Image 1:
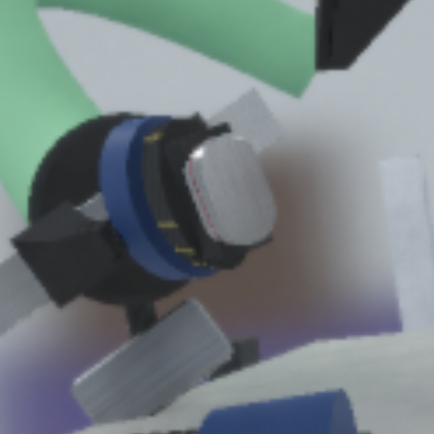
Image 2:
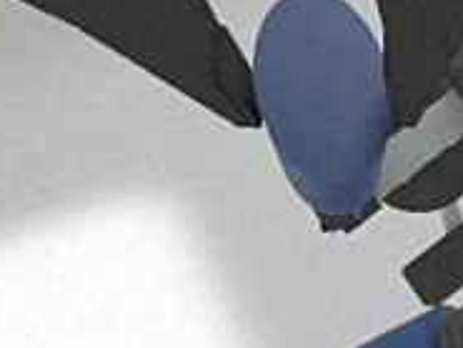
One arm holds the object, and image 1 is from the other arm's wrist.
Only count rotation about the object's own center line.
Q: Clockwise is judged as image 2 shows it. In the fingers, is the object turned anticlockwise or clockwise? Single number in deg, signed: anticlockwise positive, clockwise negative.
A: 14

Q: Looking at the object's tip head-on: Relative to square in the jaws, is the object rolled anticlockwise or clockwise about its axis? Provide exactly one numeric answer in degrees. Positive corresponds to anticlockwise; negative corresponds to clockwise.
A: -14
